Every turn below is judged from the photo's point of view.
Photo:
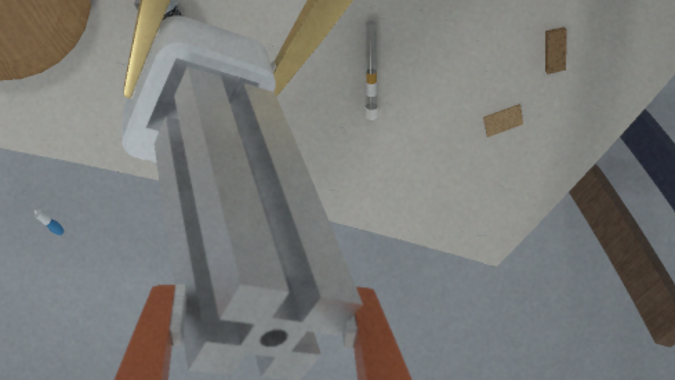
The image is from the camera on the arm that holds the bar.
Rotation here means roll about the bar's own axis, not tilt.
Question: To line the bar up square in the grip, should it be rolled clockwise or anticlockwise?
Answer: anticlockwise
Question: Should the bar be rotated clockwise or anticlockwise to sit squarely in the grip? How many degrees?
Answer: anticlockwise, 25°
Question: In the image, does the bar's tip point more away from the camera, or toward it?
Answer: away
